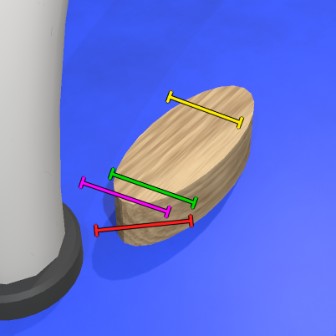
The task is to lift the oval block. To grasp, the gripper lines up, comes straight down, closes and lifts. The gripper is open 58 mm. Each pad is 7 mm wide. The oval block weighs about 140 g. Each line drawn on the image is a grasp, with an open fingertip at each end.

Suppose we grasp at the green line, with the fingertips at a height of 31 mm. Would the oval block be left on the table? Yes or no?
No
